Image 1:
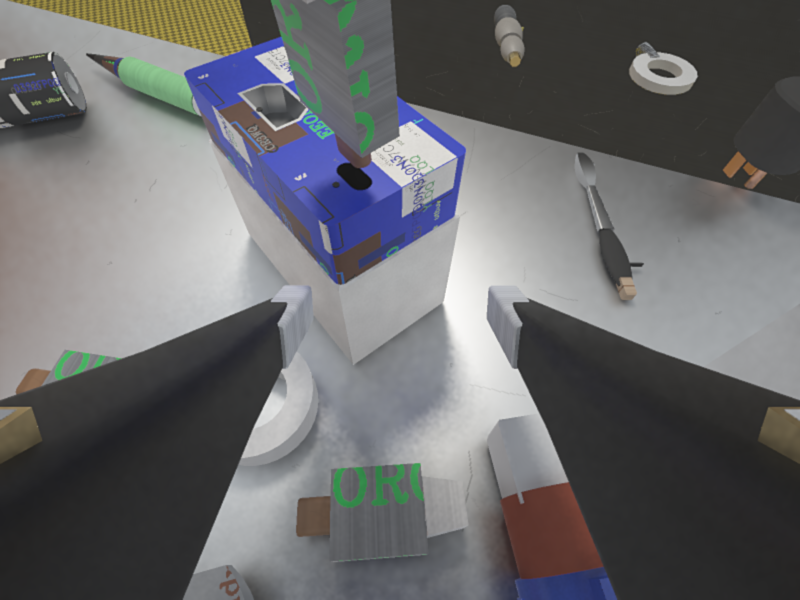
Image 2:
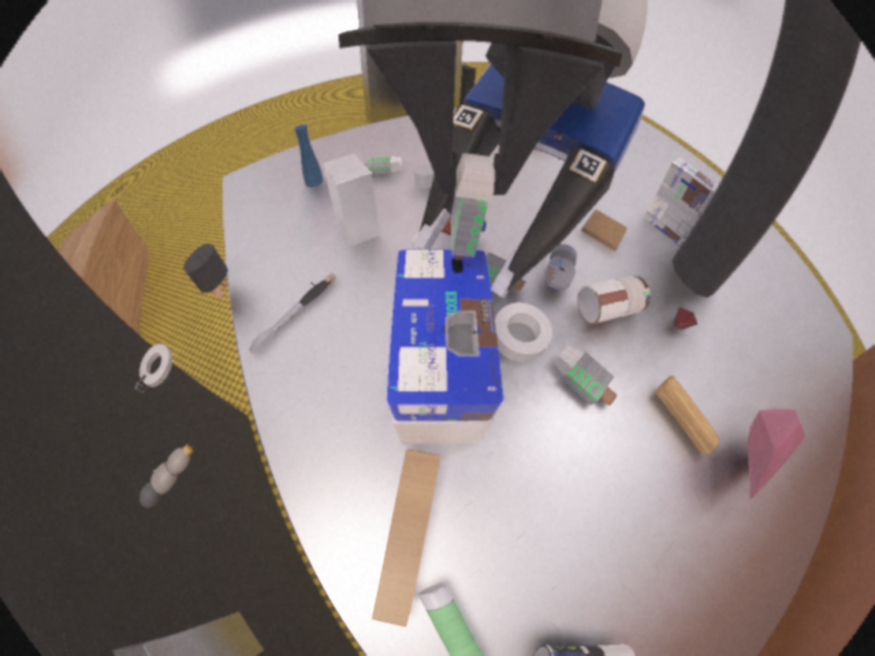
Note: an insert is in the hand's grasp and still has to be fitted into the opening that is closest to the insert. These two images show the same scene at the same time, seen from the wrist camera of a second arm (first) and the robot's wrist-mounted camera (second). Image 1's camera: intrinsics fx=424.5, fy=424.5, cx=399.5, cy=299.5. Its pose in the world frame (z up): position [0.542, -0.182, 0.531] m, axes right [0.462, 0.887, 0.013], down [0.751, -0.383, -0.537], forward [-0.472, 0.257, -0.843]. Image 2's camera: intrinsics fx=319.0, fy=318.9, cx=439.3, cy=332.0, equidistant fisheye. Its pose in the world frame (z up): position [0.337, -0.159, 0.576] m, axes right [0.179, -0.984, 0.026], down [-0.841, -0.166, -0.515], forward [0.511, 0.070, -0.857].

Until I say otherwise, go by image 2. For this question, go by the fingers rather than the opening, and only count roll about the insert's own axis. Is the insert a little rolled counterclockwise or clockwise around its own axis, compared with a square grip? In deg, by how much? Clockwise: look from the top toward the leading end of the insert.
0°
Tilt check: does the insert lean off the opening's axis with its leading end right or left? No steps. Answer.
left
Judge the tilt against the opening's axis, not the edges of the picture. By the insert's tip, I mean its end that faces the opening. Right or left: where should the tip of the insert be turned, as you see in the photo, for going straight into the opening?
right
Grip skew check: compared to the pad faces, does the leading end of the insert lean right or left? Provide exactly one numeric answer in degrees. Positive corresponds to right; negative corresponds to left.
-6
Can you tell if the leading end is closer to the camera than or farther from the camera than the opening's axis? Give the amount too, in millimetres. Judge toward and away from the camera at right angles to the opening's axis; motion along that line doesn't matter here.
1.5 mm farther
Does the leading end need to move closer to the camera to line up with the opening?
yes
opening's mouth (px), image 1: (354, 176)
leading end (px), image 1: (354, 155)
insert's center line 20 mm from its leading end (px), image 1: (341, 82)
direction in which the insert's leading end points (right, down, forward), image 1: [0.06, 0.49, 0.87]
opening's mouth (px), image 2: (457, 264)
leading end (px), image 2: (458, 252)
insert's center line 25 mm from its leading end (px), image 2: (466, 215)
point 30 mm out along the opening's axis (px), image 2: (461, 221)
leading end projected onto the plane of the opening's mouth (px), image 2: (457, 262)
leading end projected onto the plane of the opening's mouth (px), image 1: (357, 179)
